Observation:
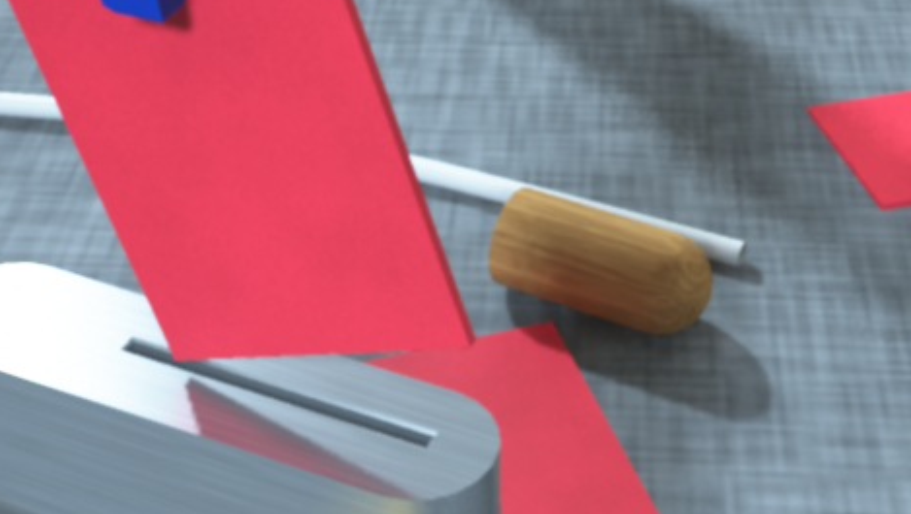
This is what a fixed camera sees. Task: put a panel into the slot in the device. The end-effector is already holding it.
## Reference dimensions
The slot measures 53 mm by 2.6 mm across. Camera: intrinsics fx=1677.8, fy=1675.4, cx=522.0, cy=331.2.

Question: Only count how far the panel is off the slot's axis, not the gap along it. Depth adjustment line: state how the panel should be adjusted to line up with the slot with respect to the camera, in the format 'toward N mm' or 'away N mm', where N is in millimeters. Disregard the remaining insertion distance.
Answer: away 5 mm

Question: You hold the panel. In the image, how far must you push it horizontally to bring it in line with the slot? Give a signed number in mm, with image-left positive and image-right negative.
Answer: +7 mm

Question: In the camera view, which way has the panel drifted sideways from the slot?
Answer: To the right

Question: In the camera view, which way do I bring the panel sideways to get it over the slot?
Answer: To the left

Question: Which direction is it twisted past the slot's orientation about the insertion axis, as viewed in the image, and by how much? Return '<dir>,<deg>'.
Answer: counterclockwise,2

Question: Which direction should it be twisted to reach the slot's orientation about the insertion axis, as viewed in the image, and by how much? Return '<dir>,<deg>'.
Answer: clockwise,2

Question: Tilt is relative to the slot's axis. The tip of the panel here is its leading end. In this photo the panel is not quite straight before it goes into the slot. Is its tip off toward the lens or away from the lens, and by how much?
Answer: Toward the lens, 14°

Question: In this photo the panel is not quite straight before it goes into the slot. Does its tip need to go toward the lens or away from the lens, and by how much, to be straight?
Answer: Away from the lens, 14°

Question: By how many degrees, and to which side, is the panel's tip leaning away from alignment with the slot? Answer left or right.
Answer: 15 degrees, right

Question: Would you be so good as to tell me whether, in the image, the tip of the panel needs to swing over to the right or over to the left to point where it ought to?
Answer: It needs to swing 15° over to the left.

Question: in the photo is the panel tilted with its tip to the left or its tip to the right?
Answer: right
